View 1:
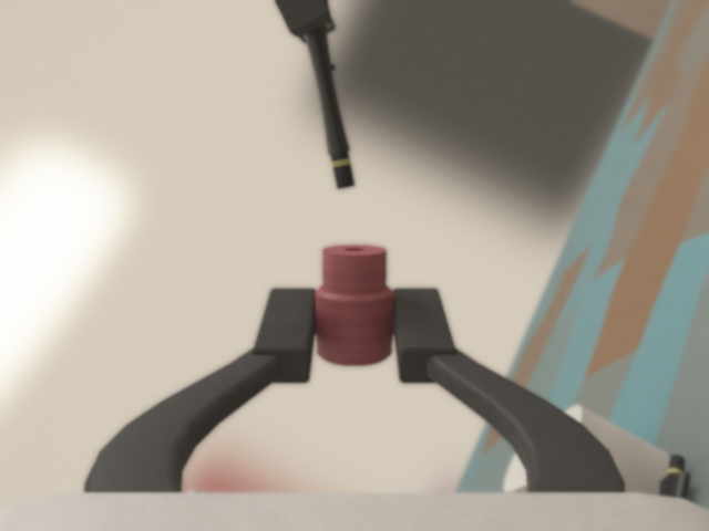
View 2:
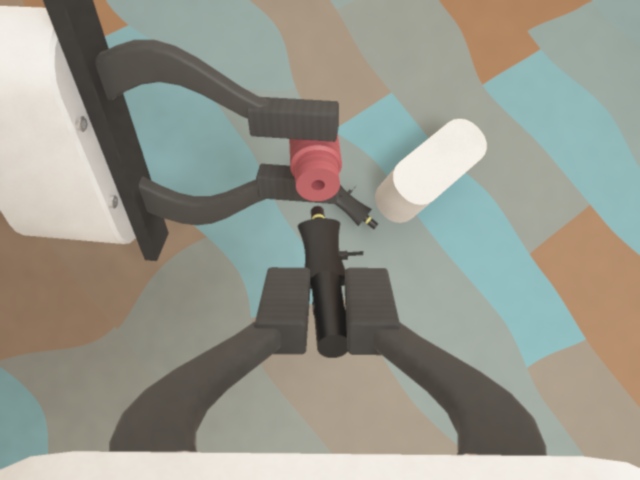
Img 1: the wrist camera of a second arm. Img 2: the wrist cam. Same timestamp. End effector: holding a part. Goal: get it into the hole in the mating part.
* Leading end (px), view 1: (346, 187)
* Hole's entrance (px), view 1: (354, 249)
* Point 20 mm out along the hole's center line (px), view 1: (354, 155)
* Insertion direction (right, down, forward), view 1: [0.00, 0.98, 0.19]
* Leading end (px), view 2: (317, 211)
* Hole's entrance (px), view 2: (318, 185)
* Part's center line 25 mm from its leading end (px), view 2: (323, 263)
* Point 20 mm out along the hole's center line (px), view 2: (322, 230)
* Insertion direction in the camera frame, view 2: [-0.07, -0.74, 0.67]
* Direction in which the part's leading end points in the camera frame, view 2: [-0.07, -0.60, 0.80]
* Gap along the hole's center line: 0.0133 m
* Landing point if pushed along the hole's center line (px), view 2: (314, 181)
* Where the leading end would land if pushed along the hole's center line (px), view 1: (346, 250)

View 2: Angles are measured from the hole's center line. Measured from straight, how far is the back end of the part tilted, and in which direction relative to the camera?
11°, toward the camera

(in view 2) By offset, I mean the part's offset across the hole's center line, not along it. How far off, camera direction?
1.8 mm too close to the camera.

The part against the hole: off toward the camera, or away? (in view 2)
toward the camera
